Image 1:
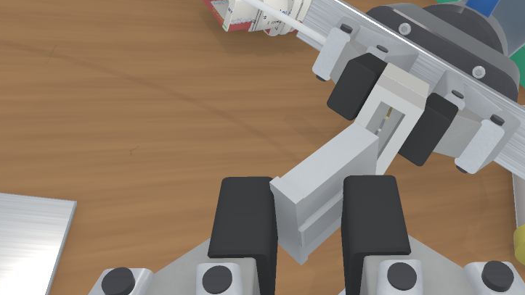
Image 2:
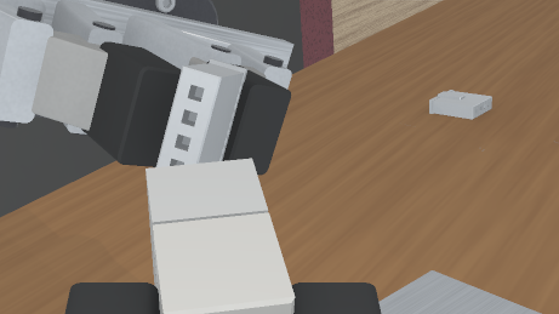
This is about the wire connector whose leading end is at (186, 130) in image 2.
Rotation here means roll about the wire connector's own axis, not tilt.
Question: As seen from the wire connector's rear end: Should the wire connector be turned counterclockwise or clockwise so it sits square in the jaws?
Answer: Clockwise
